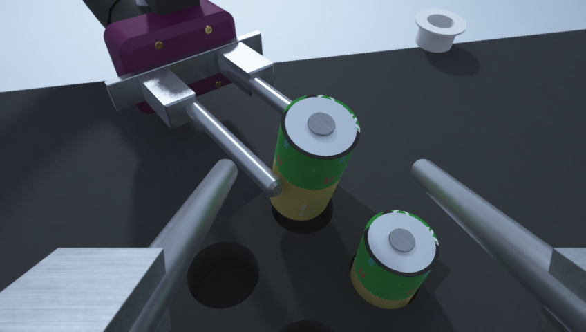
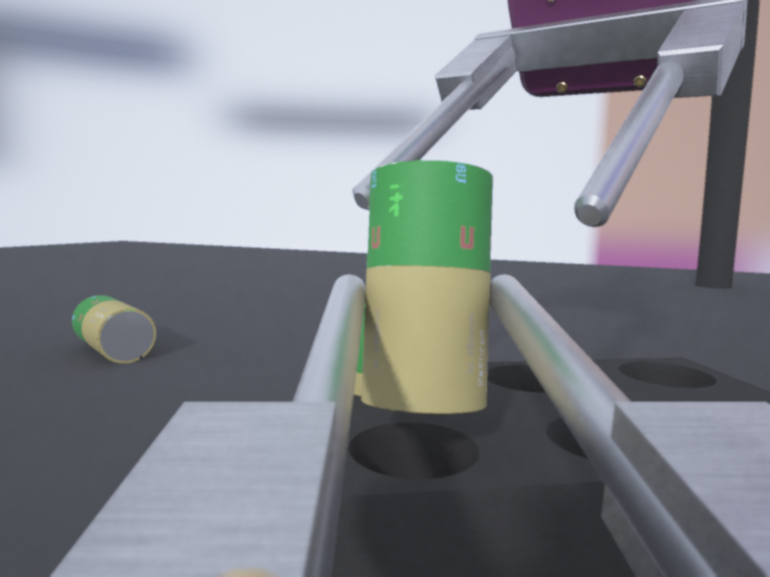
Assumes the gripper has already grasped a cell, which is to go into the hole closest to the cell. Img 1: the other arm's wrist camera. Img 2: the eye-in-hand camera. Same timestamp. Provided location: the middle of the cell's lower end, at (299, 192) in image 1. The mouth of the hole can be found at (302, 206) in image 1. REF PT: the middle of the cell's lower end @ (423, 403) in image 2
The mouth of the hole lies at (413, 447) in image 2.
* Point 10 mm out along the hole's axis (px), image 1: (303, 196)
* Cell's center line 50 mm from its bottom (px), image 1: (316, 140)
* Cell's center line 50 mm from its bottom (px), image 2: (429, 216)
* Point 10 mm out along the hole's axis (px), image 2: (414, 412)
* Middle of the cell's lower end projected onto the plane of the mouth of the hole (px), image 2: (421, 450)
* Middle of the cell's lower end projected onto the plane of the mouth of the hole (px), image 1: (297, 206)

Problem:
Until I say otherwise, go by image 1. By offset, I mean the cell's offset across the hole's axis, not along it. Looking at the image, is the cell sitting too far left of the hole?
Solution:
Yes

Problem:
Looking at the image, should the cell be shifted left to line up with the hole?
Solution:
No

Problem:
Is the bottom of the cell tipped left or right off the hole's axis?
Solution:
Left

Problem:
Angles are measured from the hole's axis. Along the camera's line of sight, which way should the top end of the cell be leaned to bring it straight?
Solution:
Away from the camera

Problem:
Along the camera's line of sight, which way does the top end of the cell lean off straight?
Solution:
Toward the camera
